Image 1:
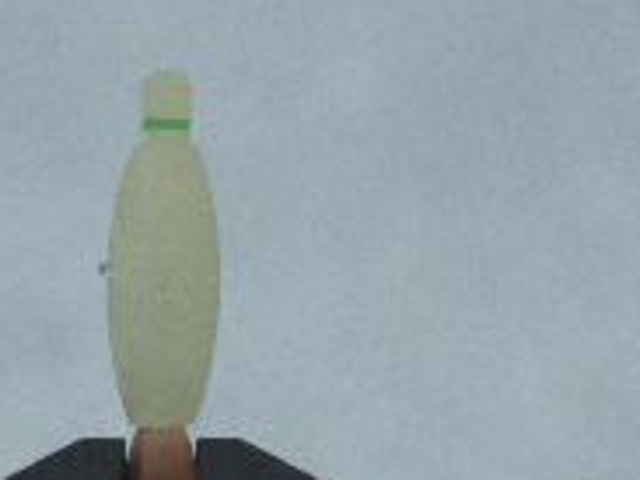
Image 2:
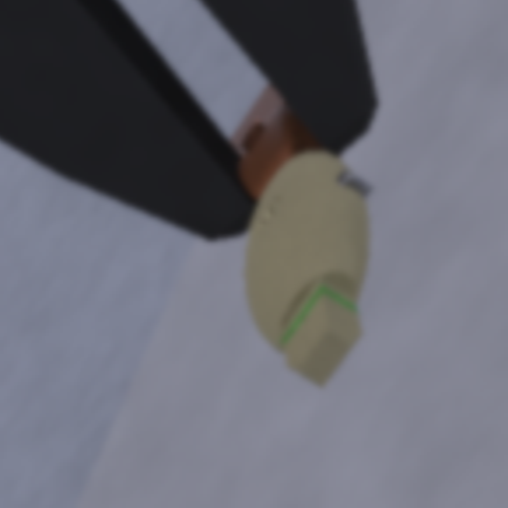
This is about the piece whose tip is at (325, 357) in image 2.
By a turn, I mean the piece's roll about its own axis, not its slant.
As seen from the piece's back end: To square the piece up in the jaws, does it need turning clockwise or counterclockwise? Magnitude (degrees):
Counterclockwise, 16 degrees

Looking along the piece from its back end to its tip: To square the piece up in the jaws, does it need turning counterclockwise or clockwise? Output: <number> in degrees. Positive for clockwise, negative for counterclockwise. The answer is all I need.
-16

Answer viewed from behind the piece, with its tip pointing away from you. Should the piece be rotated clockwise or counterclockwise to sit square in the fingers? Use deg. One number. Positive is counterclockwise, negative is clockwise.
16
